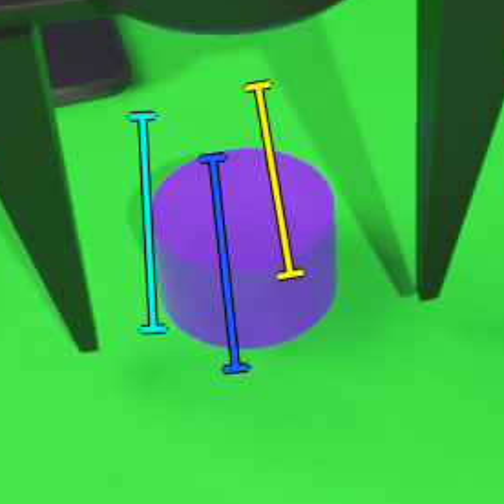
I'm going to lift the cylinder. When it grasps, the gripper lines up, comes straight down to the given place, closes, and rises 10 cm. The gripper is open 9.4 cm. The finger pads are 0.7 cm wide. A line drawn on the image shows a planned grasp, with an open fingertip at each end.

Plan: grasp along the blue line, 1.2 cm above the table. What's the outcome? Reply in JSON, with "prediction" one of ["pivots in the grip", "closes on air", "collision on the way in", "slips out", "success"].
{"prediction": "success"}
